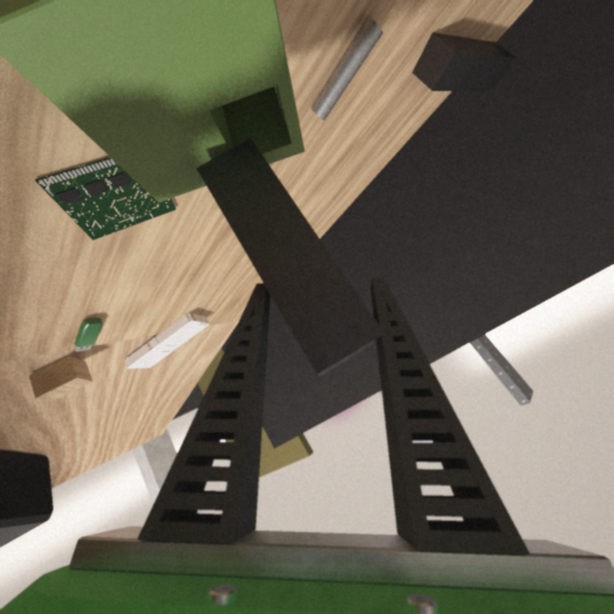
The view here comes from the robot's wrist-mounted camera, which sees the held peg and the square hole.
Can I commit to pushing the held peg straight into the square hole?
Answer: No. Tilt the held peg's rear end 15.6 degrees left, pivoting on its leading end. Turn it 3.5 degrees counterclockwise, as seen from its rear end. Move the held peg 13.1 mm right and 15.7 mm towards the camera. Then guide it straight in.
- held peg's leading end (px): [233, 174]
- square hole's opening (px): [254, 128]
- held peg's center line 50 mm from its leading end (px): [289, 263]
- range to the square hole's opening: 13.5 cm
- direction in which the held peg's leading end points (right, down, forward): [-0.51, -0.82, 0.26]
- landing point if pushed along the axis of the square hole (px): [231, 165]
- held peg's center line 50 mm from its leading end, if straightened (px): [257, 276]
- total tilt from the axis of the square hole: 15.6 degrees
